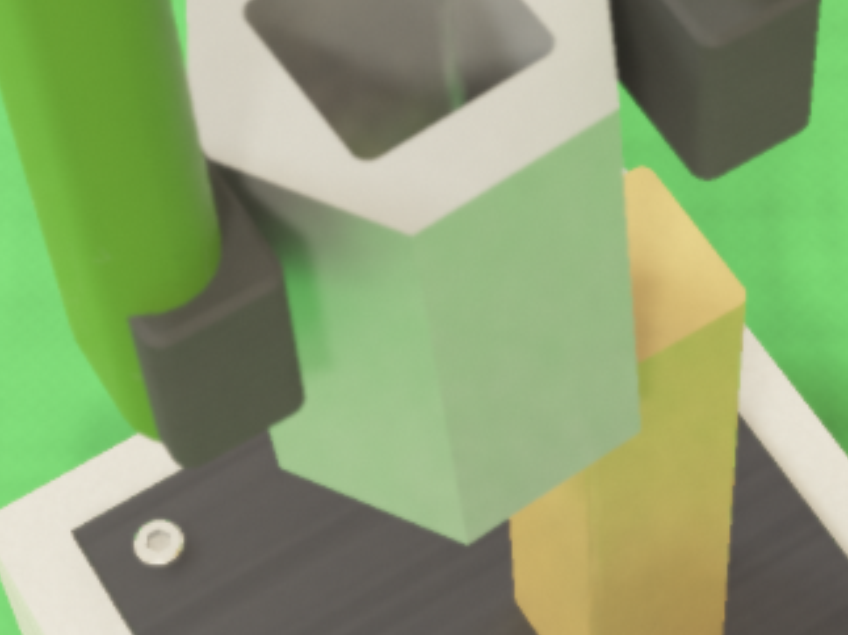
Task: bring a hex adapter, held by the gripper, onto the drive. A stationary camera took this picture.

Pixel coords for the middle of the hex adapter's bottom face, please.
(454, 359)
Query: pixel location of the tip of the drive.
(618, 274)
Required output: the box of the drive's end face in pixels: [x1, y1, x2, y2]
[487, 162, 751, 390]
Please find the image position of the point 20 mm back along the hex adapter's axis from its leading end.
(427, 200)
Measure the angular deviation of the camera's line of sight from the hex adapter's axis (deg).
29
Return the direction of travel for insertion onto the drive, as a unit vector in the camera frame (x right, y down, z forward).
[0.02, 0.56, 0.83]
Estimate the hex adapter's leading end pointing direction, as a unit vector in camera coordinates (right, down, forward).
[0.05, 0.55, 0.83]
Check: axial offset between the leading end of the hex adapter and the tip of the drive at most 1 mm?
Yes
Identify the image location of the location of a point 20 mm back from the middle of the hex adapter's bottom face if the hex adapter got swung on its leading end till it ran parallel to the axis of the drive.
(439, 197)
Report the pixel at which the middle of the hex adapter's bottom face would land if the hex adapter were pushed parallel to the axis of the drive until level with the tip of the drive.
(454, 364)
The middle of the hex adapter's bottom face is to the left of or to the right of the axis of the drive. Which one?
Left
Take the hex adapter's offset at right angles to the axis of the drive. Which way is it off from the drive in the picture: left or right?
Left
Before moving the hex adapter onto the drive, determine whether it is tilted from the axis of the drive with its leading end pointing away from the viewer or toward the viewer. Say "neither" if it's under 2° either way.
neither
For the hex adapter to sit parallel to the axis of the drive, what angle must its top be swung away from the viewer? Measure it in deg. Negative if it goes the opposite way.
0
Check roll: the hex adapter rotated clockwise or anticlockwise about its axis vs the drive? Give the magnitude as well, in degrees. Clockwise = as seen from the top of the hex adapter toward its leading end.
2° anticlockwise
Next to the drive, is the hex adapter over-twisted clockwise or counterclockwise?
counterclockwise
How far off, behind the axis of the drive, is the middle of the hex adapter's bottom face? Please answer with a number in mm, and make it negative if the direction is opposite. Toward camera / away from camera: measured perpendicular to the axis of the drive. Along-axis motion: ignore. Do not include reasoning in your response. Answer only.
-6.3
